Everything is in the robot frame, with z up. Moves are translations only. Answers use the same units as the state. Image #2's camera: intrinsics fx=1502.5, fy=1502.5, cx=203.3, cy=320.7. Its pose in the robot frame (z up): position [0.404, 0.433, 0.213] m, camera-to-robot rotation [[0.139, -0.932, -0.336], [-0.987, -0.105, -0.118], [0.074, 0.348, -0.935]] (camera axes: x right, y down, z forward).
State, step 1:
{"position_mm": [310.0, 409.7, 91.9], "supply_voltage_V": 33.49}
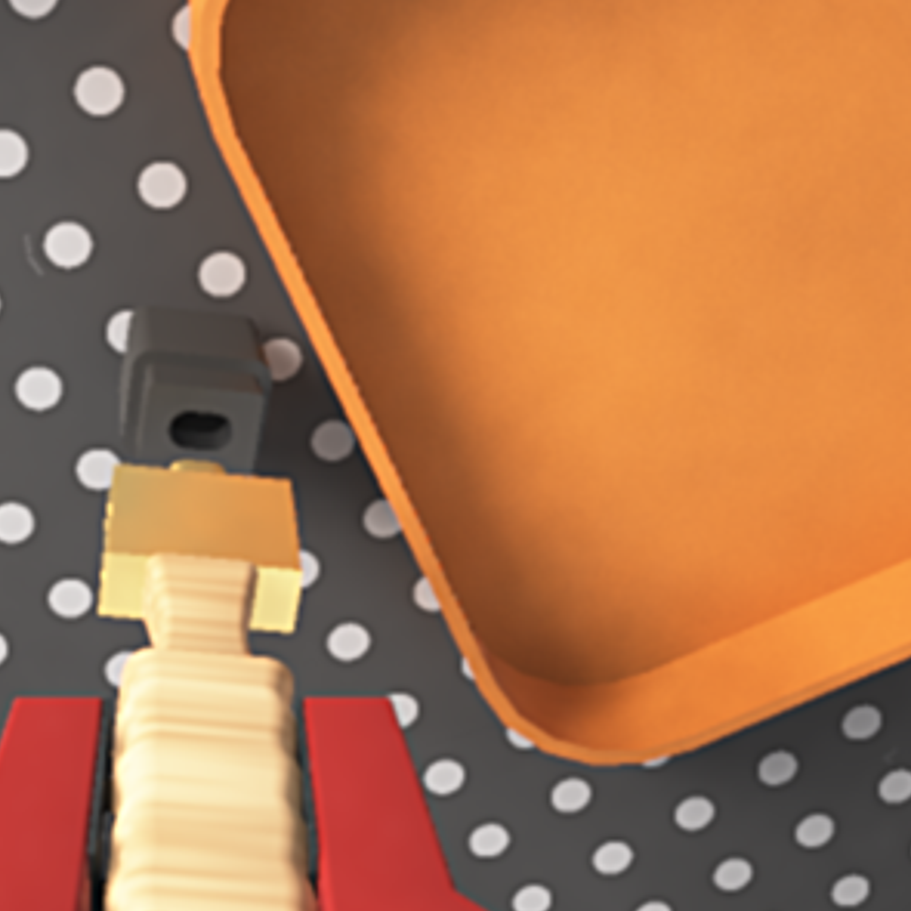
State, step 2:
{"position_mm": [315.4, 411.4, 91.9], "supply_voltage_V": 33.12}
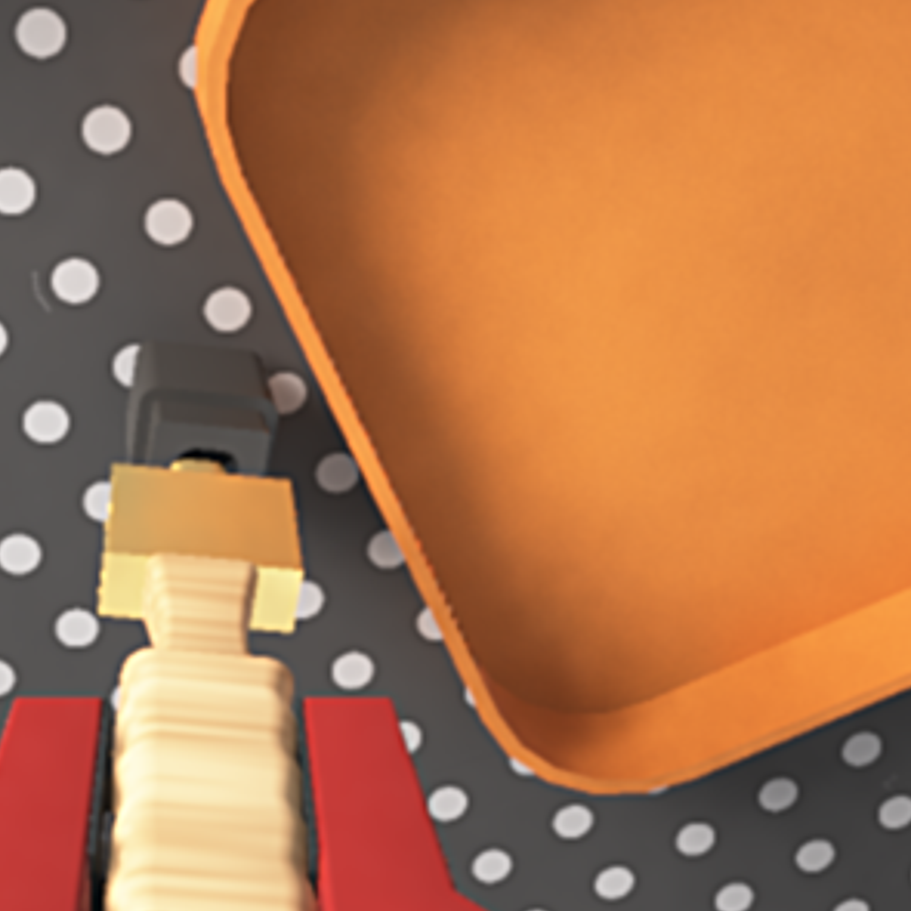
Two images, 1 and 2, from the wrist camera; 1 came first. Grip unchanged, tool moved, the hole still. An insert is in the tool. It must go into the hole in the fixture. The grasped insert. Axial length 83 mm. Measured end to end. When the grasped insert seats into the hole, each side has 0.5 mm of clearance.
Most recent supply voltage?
33.12 V
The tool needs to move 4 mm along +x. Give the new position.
[319.4, 411.4, 91.9]
